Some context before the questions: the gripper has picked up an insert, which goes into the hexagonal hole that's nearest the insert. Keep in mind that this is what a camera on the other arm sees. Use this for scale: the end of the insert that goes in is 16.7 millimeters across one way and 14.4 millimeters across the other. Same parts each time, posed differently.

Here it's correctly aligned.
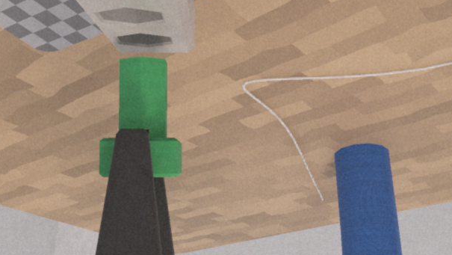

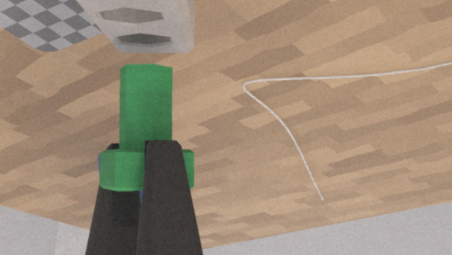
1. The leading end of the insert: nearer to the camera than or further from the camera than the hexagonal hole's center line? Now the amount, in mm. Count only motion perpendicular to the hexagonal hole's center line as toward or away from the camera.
nearer, 8.2 mm
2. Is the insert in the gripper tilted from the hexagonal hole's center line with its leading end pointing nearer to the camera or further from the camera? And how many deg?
0.0 deg
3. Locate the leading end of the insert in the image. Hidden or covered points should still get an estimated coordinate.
(146, 68)
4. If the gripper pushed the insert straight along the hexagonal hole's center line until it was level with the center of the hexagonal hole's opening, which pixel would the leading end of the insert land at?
(146, 35)

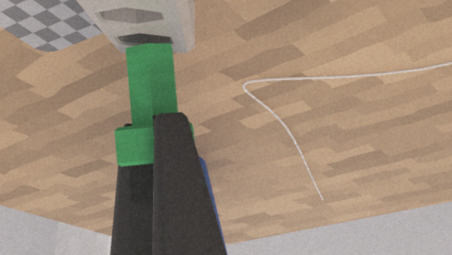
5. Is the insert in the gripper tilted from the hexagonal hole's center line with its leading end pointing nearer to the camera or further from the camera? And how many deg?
nearer, 0.5 deg
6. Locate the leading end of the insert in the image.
(149, 48)
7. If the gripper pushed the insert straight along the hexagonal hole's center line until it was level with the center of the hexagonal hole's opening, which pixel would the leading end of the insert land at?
(149, 40)

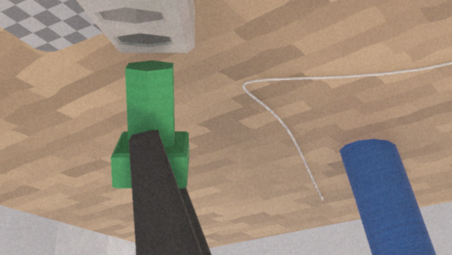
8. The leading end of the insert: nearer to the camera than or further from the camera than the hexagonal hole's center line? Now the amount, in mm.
nearer, 5.6 mm
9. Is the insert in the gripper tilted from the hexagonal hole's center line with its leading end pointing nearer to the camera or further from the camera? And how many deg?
nearer, 21.7 deg
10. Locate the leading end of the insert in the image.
(149, 65)
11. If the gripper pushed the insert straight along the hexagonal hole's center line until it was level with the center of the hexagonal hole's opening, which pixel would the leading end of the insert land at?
(150, 36)

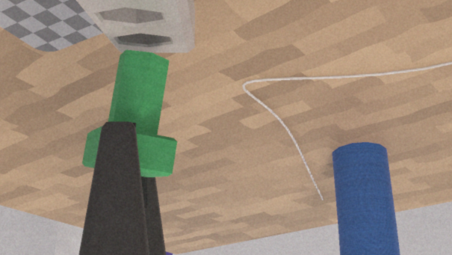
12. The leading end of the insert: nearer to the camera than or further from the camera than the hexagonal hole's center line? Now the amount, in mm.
0.0 mm
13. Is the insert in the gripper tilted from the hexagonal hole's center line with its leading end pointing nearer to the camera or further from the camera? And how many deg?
further, 4.4 deg
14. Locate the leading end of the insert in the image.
(144, 57)
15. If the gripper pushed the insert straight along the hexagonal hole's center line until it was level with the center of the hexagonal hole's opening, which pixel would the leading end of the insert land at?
(144, 40)

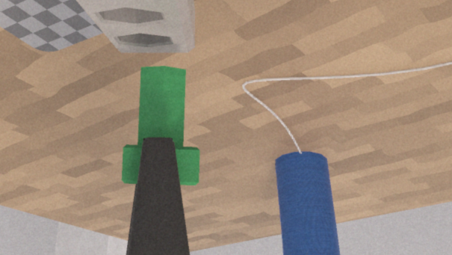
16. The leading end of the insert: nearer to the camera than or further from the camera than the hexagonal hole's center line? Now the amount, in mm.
further, 2.8 mm
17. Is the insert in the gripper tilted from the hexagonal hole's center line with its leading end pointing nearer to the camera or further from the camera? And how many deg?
further, 0.9 deg
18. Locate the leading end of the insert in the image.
(162, 70)
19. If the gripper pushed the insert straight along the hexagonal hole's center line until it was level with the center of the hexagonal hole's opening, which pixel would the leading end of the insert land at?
(163, 42)

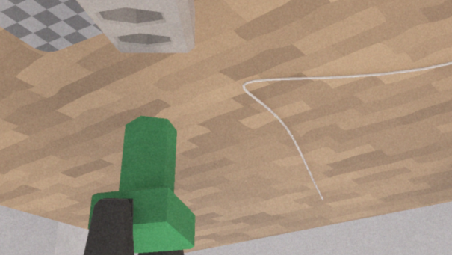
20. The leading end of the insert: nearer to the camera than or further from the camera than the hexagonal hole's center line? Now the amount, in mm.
nearer, 0.3 mm
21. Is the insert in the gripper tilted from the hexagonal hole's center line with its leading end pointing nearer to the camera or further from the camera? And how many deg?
further, 24.2 deg
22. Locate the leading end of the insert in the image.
(151, 127)
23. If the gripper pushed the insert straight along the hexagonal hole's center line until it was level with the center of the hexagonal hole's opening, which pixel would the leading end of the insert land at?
(152, 40)

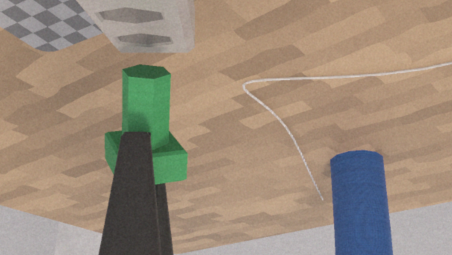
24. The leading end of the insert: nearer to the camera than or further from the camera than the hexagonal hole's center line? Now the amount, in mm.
further, 5.9 mm
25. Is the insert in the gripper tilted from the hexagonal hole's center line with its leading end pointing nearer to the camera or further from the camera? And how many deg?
nearer, 26.8 deg
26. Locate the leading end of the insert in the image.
(146, 71)
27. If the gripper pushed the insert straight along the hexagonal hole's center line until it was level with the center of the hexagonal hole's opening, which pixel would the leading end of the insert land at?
(146, 44)
